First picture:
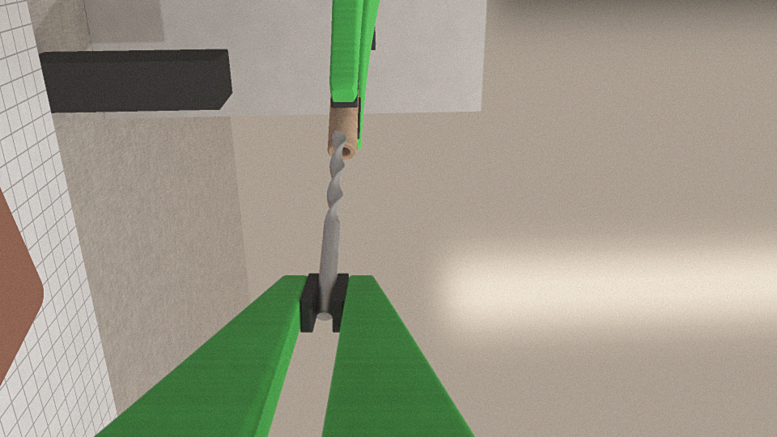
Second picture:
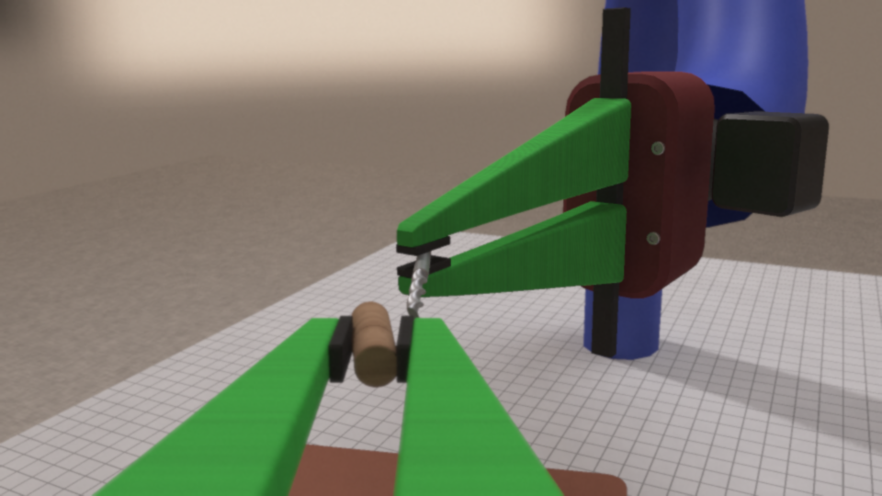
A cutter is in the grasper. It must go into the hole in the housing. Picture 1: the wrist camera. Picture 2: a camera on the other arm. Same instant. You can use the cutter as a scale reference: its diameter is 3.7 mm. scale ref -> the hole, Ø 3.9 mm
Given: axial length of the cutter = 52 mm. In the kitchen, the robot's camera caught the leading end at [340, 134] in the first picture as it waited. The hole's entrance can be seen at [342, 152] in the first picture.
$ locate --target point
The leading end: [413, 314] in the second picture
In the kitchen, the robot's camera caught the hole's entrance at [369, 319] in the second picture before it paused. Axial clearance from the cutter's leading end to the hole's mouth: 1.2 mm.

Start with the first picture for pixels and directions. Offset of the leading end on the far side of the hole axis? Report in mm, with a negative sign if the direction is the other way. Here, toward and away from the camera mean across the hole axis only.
-8.7
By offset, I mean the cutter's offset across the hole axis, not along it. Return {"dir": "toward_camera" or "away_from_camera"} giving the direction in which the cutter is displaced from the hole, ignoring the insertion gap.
{"dir": "toward_camera"}
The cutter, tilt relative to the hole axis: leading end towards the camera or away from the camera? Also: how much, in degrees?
9 deg away
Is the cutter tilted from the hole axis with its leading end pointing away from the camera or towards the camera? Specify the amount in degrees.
9 deg away
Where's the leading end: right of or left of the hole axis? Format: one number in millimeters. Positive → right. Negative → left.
-0.7
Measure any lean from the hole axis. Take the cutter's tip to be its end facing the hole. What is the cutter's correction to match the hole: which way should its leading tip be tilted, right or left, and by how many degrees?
Left, 2 degrees
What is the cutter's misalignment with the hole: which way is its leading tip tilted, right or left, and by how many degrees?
Right, 2 degrees
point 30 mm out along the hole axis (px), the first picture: [337, 255]
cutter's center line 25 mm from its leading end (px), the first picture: [333, 211]
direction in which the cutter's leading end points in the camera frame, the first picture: [0.01, -0.76, 0.65]
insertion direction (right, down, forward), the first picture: [0.00, -0.86, 0.52]
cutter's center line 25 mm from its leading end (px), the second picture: [419, 280]
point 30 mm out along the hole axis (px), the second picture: [363, 277]
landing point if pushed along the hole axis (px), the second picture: [414, 316]
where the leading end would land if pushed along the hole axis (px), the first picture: [340, 130]
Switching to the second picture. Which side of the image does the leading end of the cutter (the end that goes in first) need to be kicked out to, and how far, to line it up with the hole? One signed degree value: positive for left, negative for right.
-9°
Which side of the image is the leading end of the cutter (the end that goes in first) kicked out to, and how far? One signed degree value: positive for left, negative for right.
9°
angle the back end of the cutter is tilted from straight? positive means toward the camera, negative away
-2°
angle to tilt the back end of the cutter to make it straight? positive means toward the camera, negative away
+2°
